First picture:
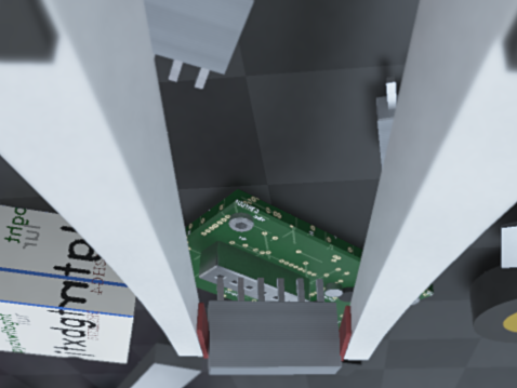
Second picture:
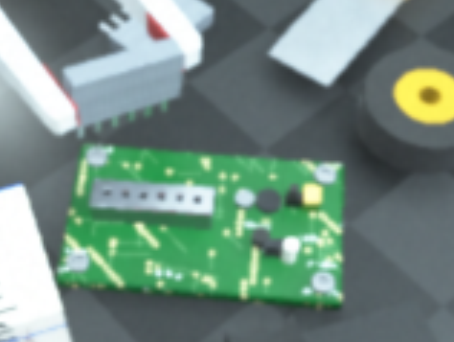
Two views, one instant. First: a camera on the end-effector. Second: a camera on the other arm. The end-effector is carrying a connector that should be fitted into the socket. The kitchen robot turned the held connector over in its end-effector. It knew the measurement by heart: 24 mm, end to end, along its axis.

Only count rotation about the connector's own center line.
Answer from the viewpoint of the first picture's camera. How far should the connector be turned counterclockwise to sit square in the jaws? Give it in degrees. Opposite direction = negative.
9

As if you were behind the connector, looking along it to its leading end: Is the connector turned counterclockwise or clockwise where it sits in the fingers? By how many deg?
Clockwise, 9°

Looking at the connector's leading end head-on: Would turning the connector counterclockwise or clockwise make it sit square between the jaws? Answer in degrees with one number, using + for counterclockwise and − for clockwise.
-9
